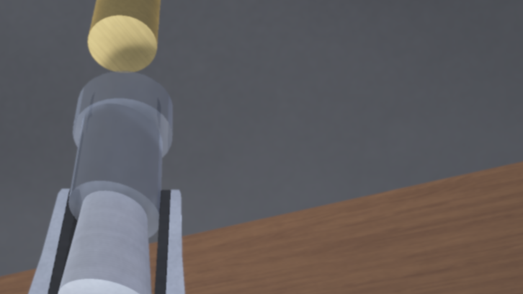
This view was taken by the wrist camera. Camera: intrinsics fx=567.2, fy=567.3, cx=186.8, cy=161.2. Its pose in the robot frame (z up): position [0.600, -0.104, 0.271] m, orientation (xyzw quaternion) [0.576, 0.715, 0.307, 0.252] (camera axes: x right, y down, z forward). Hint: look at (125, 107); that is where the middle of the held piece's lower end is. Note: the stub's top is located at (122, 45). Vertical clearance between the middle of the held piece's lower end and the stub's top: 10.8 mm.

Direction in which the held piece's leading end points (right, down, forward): [-0.01, -0.73, 0.69]
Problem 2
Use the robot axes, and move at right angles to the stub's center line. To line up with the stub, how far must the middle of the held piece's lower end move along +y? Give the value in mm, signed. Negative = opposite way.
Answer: -3
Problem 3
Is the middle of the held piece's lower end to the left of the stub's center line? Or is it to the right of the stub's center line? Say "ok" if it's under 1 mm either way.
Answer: Right
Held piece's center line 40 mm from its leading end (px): (112, 241)
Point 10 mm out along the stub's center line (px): (118, 70)
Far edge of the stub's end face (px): (119, 72)
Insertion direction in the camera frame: [0.01, -0.73, 0.68]
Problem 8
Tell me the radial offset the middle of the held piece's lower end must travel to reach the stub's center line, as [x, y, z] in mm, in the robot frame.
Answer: [-10.4, -3.0, 0.0]
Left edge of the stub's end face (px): (88, 40)
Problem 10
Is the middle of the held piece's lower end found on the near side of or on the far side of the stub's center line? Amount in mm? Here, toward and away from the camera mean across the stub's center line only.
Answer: Far side, 10 mm
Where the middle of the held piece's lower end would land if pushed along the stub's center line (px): (129, 80)
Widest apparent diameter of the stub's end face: 69 px
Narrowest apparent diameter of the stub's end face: 56 px
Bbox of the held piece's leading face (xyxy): [78, 70, 172, 141]
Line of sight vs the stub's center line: 36°
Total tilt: 1°
